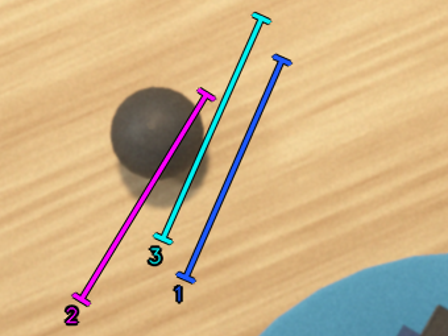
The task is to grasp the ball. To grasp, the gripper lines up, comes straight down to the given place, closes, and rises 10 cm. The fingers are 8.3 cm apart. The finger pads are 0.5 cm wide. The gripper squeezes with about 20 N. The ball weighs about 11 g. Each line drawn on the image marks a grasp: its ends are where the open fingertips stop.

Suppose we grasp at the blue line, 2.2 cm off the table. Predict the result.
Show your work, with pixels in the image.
Open fingertips: (185, 277) and (282, 60)
Way in: clear.
Between the pads: nothing. They close 1.3 cm to the side of it.
Answer: The fingers miss it, and close on air.
